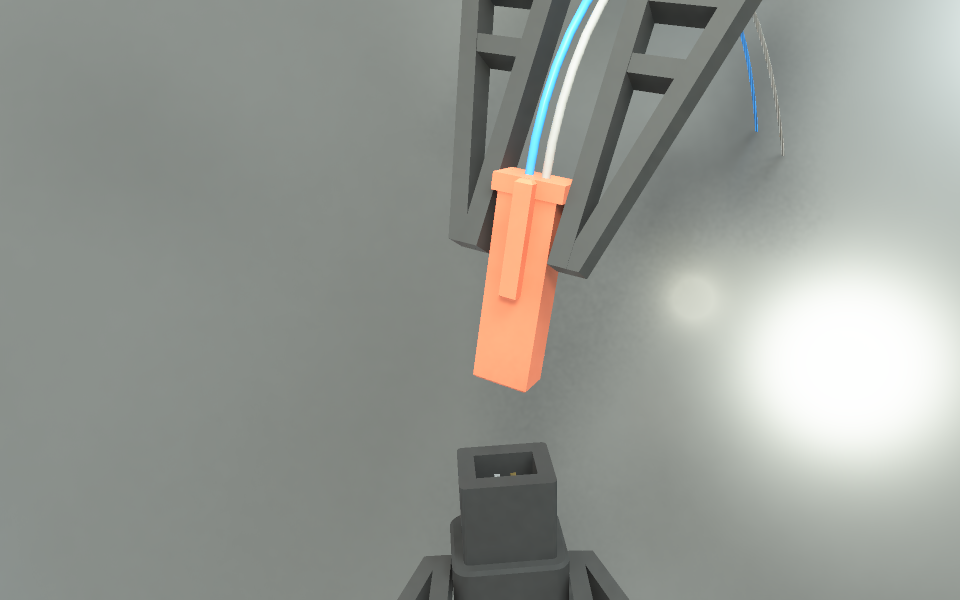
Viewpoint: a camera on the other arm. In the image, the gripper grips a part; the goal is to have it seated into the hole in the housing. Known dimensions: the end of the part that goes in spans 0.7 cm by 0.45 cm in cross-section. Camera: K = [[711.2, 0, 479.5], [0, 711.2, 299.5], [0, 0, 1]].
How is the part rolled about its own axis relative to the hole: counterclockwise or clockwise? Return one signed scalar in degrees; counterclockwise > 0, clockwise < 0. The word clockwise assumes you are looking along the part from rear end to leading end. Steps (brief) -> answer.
Across its leading end, its midline runs from (481,370) to (532,387)
Matched to the hole, that would run from (478,376) to (534,381)
So it's rolled about 31° clockwise
Answer: -31
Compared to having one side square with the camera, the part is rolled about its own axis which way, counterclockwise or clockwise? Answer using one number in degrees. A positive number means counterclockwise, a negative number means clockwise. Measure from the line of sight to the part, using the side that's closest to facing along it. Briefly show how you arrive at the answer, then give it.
Across its leading end, its midline runs from (481,370) to (532,387)
Square to the camera, that would run from (478,374) to (535,383)
So it's rolled about 21° clockwise
Answer: -21
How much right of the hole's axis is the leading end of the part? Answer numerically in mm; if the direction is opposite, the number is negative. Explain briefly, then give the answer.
Leading end at (506,378), hole at (504,464)
Gap along the axis ≈ 10.3 mm
Pushed straight in, it lands at (508,451)
Its miss has a component of 4.3 px right
Scale that way ≈ 8.01 px/mm
Offset = 4.3 / 8.01 = 0.5 mm
Answer: +0.5
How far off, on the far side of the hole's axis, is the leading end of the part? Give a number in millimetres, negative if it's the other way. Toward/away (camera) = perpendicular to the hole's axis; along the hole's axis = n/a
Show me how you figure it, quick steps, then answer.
Leading end at (506,378), hole at (504,464)
Gap along the axis ≈ 10.3 mm
Pushed straight in, it lands at (508,451)
Its miss has a component of 12.8 px away from the camera
Scale that way ≈ 4.41 px/mm
Offset = 12.8 / 4.41 = 2.9 mm
Answer: +2.9
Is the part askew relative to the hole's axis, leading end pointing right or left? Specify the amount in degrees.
Left, 9°
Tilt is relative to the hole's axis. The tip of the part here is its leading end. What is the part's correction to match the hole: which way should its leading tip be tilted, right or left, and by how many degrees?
Right, 9 degrees
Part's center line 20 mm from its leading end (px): (530,219)
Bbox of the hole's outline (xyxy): [473, 451, 537, 478]
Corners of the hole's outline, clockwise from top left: (473,455), (532,451), (537,473), (476,478)
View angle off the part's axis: 64°
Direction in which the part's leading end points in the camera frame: [-0.12, 0.93, 0.34]
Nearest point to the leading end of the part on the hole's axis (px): (502,389)
